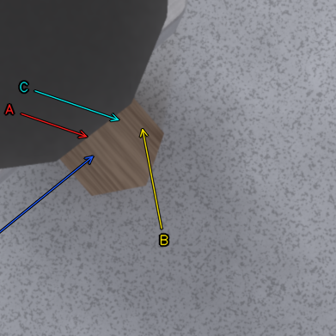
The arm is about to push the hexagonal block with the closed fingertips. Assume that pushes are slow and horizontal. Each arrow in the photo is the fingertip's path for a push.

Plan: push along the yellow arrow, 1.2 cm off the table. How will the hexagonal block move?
It slides, and turns counterclockwise by about 40° (seen from above).
